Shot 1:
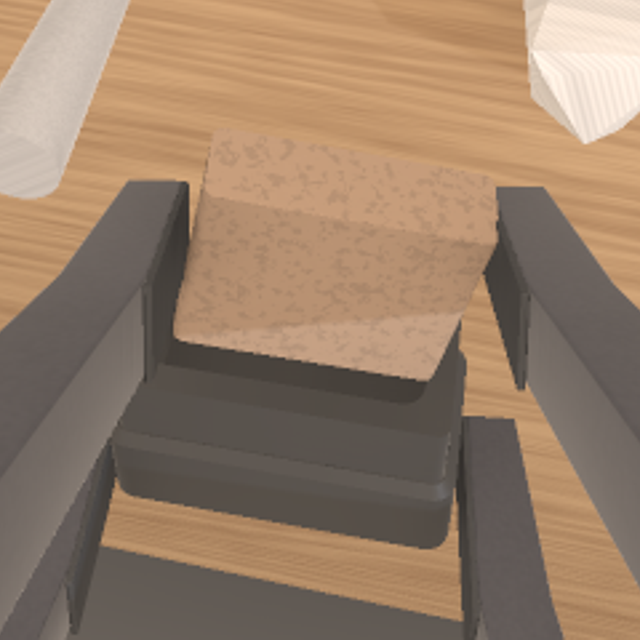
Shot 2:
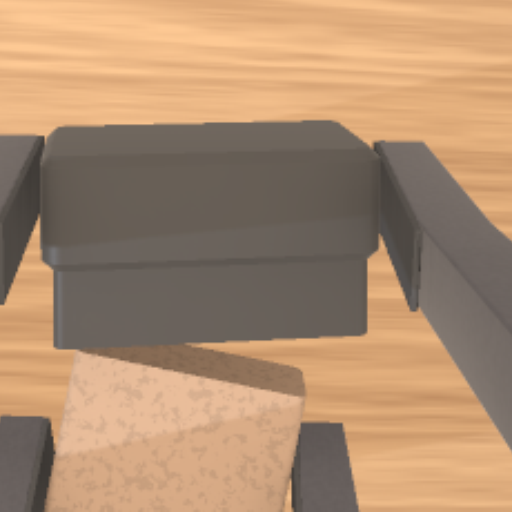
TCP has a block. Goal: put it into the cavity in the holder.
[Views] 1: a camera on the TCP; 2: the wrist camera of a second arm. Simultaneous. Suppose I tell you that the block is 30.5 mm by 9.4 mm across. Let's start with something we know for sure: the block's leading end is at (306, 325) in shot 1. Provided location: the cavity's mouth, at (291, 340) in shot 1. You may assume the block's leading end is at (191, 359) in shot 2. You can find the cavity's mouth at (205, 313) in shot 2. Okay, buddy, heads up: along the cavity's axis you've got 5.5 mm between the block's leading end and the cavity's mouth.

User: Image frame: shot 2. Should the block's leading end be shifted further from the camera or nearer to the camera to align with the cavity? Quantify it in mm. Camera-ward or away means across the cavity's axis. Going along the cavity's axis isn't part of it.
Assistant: 1.7 mm further
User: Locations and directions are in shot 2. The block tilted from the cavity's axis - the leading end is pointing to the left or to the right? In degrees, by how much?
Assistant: 11.3° right
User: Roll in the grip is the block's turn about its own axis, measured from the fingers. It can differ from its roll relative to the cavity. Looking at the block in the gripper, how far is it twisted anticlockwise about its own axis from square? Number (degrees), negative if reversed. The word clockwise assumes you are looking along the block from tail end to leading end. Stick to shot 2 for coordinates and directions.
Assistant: -2.0
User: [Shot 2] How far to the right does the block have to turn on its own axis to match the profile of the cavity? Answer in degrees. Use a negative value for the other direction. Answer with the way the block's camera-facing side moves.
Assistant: 7.4
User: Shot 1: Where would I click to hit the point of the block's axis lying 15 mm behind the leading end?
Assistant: (333, 246)
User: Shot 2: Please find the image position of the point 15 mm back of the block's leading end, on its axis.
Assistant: (170, 469)
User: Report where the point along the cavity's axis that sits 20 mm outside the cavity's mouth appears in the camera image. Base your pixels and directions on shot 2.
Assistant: (206, 460)
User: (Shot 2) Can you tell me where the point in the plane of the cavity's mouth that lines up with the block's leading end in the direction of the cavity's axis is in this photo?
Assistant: (191, 318)
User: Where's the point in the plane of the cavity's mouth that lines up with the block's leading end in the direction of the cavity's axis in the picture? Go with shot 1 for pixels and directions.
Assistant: (306, 353)
